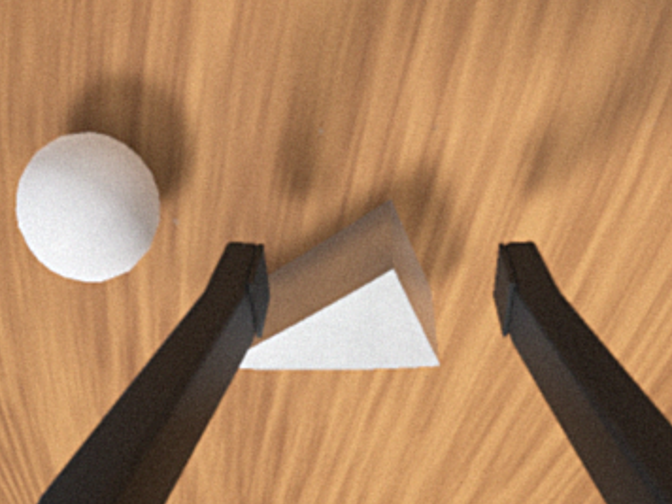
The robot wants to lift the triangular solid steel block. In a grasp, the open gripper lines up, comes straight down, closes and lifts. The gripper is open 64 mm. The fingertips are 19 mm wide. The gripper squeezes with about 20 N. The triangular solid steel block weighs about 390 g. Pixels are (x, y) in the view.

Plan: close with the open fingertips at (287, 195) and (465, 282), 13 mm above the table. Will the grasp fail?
Yes
